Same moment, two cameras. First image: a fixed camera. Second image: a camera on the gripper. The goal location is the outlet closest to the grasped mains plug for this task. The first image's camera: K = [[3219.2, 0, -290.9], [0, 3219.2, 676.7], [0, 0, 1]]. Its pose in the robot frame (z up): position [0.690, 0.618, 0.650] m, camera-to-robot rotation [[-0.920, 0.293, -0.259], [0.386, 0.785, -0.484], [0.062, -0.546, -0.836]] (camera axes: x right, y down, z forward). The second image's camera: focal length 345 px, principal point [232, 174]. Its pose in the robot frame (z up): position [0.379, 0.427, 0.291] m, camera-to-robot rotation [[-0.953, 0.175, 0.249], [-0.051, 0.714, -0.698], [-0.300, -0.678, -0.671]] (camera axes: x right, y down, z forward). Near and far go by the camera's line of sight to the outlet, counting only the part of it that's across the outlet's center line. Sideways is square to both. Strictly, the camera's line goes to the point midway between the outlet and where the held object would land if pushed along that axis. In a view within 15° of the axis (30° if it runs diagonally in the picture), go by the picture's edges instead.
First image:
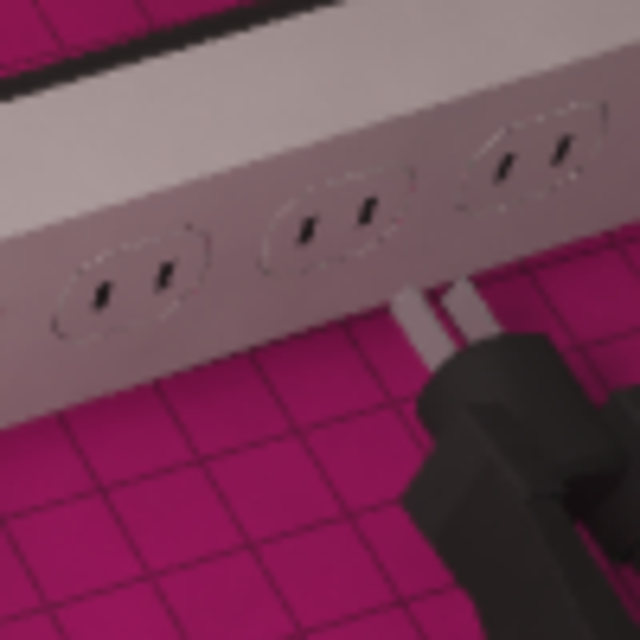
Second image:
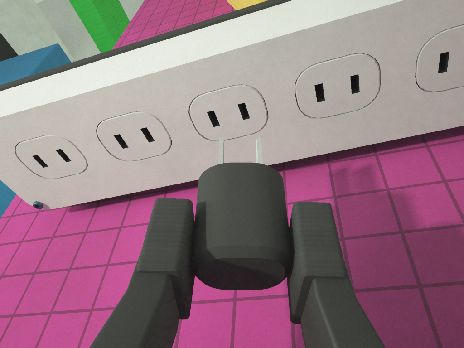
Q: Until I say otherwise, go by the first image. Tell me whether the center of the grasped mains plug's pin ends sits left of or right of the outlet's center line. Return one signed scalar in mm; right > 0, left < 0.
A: +5.7
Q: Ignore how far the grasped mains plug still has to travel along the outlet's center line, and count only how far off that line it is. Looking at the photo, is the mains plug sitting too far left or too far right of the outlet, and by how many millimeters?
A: Too far right, 5.7 mm
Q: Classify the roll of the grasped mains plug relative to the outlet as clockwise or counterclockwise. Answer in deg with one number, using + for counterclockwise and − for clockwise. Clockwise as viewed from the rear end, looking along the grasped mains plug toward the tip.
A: -17
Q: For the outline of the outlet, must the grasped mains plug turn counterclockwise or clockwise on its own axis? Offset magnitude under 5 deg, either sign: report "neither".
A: counterclockwise
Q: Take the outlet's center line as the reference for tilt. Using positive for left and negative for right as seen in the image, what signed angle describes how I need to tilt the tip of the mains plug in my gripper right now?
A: 3°
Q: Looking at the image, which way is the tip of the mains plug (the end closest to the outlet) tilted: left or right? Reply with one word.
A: right
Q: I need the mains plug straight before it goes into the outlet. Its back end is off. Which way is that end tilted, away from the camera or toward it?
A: Away from the camera.
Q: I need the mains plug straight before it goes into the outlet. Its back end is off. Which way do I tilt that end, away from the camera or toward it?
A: Toward the camera.
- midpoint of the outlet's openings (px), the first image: [337, 221]
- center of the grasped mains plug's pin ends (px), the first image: [426, 290]
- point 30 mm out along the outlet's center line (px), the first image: [422, 341]
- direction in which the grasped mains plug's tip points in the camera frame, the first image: [-0.40, -0.82, 0.41]
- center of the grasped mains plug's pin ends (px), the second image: [240, 143]
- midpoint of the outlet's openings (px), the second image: [228, 115]
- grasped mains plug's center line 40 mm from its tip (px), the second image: [241, 246]
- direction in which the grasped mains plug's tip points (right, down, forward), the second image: [0.01, -0.76, 0.65]
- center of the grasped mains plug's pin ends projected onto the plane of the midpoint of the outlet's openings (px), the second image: [240, 107]
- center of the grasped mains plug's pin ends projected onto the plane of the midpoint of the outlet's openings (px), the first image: [366, 205]
